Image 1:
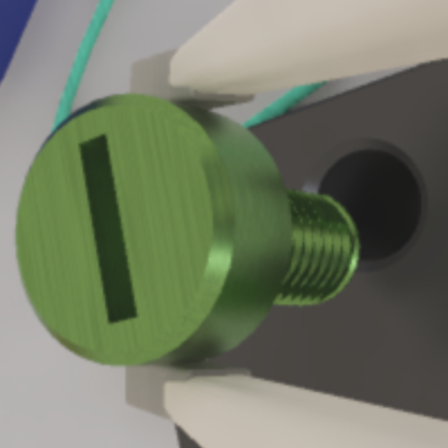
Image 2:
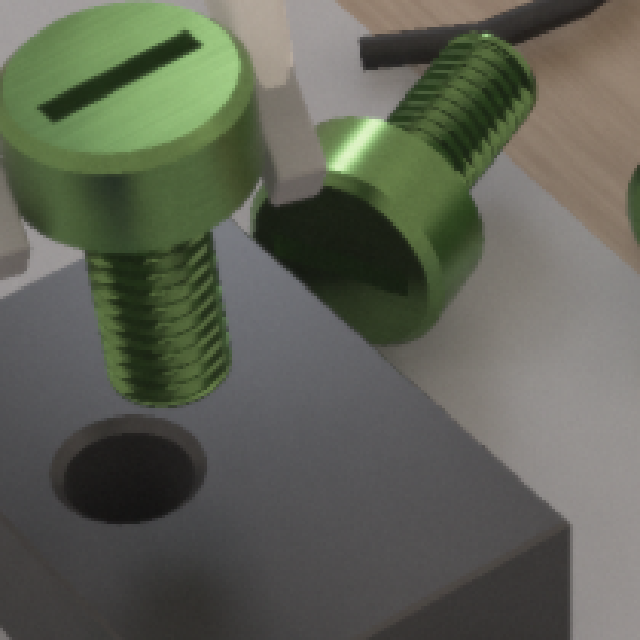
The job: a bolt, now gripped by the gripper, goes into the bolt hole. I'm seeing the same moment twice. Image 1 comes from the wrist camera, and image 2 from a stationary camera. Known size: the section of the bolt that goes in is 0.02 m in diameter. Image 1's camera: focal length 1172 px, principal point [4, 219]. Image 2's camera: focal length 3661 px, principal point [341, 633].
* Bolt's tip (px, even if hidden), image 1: [308, 249]
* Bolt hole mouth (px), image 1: [362, 204]
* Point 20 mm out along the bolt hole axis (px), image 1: [309, 201]
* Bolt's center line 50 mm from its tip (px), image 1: [138, 231]
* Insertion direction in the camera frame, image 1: [0.68, 0.02, 0.73]
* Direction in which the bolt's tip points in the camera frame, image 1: [0.68, 0.07, 0.73]
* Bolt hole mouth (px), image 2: [128, 469]
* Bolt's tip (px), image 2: [169, 367]
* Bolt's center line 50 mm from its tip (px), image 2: [127, 115]
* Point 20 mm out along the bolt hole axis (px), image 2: [117, 375]
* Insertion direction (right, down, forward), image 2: [0.04, 0.69, 0.73]
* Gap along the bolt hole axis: 19.0 mm
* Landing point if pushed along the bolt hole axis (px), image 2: [178, 456]
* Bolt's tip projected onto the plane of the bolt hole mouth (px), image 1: [358, 249]
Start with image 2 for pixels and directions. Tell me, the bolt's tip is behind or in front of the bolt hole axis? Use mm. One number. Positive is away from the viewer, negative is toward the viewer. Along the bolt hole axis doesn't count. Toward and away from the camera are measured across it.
1.5
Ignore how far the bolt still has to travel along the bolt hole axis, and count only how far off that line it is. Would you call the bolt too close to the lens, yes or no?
No
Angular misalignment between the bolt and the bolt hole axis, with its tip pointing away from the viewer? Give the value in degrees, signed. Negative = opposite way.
1
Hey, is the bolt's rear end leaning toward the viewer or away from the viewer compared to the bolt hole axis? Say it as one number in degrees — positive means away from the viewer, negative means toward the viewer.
-1
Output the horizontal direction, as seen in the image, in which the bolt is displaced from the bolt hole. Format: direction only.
right
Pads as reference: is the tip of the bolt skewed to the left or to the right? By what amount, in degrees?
Right, 3 degrees
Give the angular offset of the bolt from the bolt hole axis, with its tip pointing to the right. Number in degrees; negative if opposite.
3
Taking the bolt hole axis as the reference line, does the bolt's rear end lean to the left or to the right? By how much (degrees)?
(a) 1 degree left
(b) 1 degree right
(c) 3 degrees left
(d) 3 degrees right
c
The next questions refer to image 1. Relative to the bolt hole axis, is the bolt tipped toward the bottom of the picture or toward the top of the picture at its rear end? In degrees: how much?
Up, 3 degrees
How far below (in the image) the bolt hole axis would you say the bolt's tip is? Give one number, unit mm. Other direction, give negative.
8.3
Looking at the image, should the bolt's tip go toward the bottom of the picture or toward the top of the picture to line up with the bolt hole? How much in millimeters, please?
Up, 8.3 mm
